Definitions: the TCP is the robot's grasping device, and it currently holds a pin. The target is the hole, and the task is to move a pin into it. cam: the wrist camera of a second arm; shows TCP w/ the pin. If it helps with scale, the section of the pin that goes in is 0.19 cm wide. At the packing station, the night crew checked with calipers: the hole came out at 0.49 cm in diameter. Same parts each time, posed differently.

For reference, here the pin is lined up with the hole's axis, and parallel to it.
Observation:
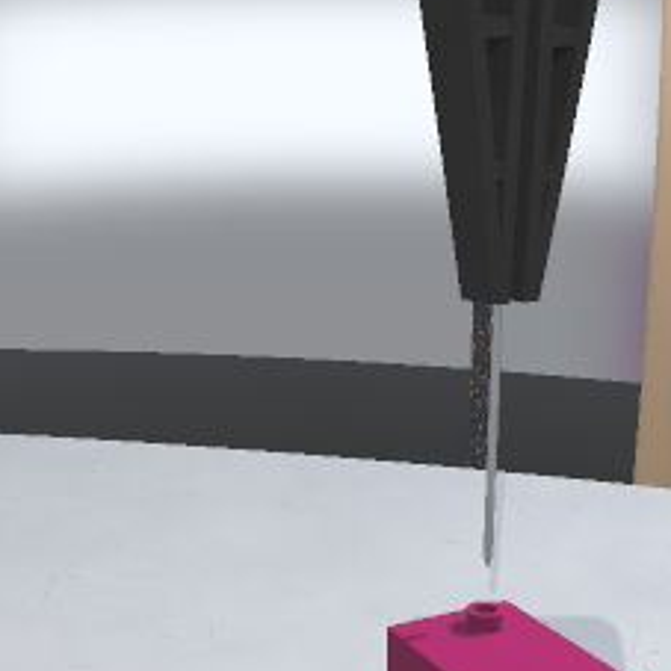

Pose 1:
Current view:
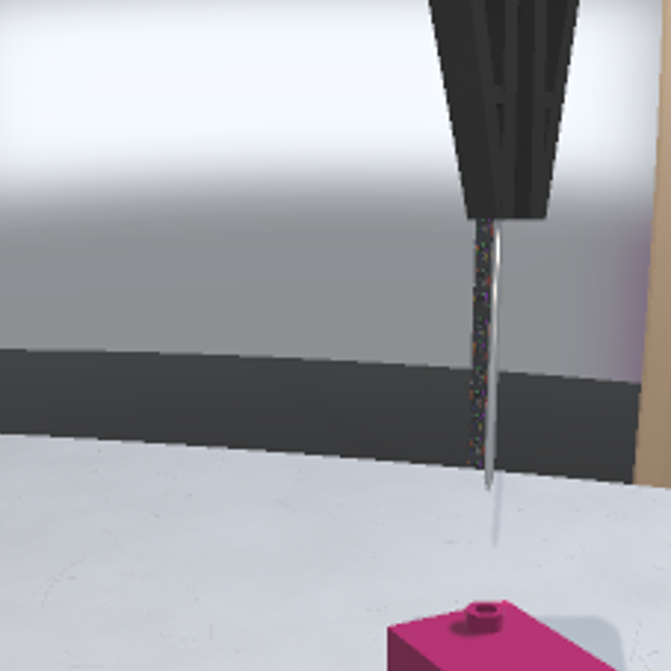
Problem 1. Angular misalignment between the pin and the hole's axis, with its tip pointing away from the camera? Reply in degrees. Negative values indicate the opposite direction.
-13
